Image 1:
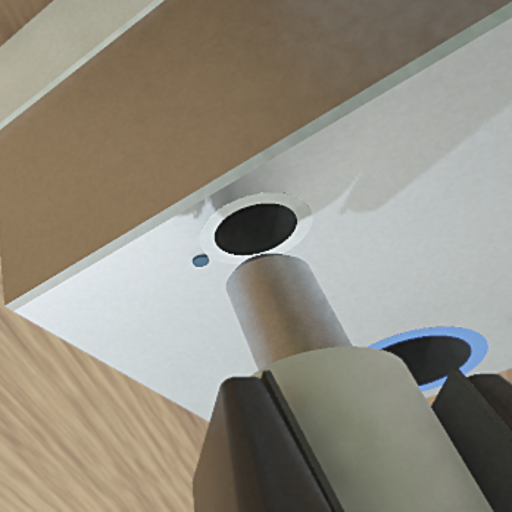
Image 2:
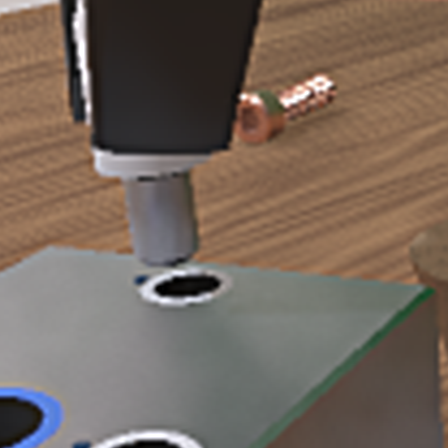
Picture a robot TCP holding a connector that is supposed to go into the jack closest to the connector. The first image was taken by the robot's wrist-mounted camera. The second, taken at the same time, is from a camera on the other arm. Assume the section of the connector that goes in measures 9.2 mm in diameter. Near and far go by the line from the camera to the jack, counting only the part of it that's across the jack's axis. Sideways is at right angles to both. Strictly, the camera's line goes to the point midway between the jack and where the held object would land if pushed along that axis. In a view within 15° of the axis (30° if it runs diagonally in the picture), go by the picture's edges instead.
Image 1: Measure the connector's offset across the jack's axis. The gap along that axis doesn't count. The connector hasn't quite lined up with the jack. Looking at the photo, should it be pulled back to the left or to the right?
It should be pulled back to the right.
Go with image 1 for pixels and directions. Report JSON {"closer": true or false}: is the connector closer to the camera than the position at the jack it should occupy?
{"closer": false}
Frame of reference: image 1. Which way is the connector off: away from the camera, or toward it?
away
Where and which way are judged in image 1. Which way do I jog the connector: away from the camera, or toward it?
toward
